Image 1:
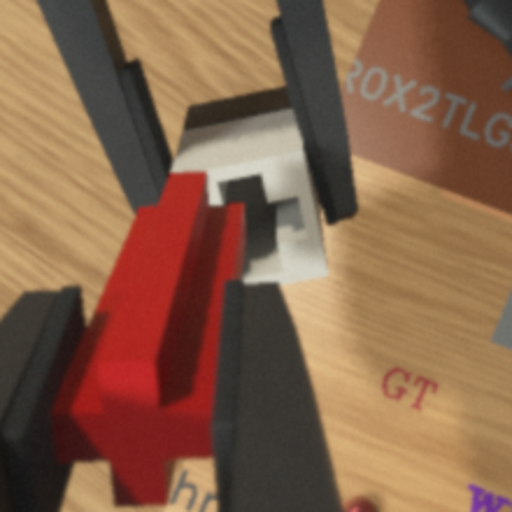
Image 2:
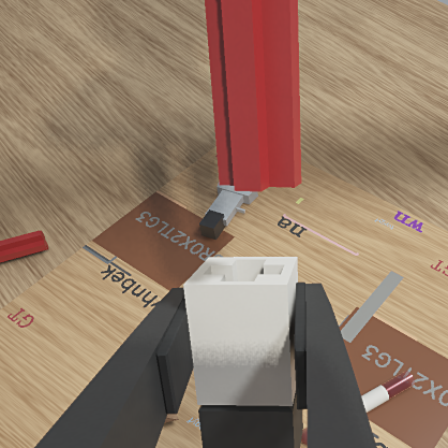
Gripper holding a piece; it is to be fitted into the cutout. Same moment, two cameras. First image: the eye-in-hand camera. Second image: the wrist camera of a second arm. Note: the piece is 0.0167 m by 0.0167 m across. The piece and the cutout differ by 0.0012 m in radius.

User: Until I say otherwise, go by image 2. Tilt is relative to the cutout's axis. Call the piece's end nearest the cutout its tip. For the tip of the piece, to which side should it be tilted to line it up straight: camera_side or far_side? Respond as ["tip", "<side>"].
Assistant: ["tip", "camera_side"]
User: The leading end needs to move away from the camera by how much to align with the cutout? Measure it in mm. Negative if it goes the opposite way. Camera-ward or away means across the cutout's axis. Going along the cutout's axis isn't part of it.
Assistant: 11
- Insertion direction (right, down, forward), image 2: [0.02, 0.93, 0.37]
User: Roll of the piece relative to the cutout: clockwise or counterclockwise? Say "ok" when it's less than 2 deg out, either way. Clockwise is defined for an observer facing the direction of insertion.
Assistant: Clockwise
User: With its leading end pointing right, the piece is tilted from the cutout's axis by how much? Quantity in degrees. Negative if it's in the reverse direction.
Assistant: 0
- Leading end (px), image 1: [193, 222]
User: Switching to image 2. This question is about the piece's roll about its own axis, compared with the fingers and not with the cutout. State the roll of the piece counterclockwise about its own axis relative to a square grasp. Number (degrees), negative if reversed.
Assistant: 0
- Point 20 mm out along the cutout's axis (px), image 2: [238, 187]
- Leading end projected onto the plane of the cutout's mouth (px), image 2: [266, 282]
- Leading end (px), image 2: [260, 184]
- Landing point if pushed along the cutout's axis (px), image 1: [200, 182]
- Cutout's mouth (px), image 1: [251, 227]
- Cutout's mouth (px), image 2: [244, 269]
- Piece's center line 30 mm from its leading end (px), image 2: [252, 26]
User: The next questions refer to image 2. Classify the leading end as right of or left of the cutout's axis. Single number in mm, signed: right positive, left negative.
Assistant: 5
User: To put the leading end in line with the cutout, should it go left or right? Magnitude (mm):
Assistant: Left, 5 mm
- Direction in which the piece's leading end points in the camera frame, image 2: [0.01, 0.91, 0.41]
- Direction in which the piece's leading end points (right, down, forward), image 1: [-0.02, -0.42, 0.91]
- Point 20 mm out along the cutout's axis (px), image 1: [249, 267]
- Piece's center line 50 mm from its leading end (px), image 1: [159, 341]
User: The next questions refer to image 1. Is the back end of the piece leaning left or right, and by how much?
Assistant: Left, 2°
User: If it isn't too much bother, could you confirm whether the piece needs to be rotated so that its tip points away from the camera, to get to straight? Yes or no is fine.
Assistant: No
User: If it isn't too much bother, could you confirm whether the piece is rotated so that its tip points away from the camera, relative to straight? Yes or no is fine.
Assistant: Yes
